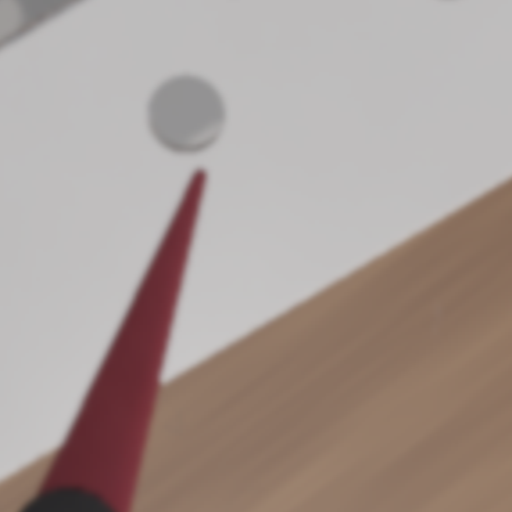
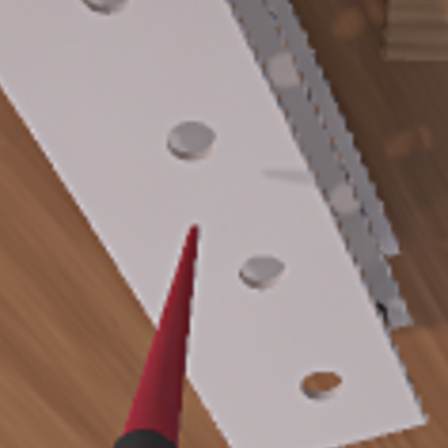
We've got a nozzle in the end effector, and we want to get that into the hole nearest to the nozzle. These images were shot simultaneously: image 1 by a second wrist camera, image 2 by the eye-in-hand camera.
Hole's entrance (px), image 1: (185, 114)
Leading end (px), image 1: (200, 175)
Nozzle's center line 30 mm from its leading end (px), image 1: (115, 416)
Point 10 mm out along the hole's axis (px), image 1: (172, 158)
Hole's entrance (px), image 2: (191, 141)
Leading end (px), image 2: (194, 228)
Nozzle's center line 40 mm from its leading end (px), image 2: (149, 442)
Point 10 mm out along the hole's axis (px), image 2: (193, 189)
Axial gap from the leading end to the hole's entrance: 14.7 mm
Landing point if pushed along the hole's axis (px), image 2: (192, 157)
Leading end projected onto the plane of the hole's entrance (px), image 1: (217, 109)
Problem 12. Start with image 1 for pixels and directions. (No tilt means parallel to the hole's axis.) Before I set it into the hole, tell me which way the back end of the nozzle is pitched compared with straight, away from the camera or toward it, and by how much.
Away from the camera by 10°
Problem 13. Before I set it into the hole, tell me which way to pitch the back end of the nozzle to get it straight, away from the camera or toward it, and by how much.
Toward the camera by 10°
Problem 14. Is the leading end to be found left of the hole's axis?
No
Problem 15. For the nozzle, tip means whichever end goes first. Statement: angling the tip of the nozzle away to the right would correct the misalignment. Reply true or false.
false
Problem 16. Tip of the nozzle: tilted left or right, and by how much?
Right by 3°
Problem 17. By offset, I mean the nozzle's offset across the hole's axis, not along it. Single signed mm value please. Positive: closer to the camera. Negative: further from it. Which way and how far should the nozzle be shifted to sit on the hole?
-1.1
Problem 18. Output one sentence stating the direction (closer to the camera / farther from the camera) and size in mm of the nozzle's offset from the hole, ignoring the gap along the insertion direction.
The nozzle is 1.1 mm closer to the camera.
